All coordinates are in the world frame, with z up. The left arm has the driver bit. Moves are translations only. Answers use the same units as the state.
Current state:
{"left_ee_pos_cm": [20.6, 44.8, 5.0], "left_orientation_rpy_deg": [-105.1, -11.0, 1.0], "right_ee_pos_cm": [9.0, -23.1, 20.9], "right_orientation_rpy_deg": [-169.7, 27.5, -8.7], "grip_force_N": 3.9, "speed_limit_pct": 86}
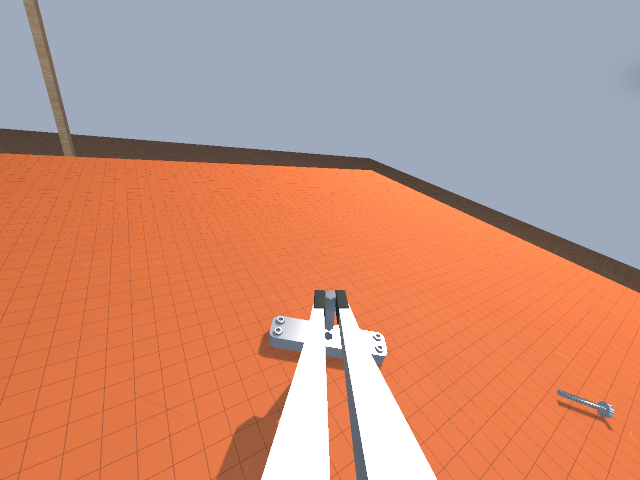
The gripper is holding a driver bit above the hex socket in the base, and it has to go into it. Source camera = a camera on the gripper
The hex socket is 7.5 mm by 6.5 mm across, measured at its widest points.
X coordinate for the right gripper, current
9.0 cm

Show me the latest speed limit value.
86%

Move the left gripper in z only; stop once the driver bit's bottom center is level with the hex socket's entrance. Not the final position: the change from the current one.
[0.0, 0.0, -1.3]
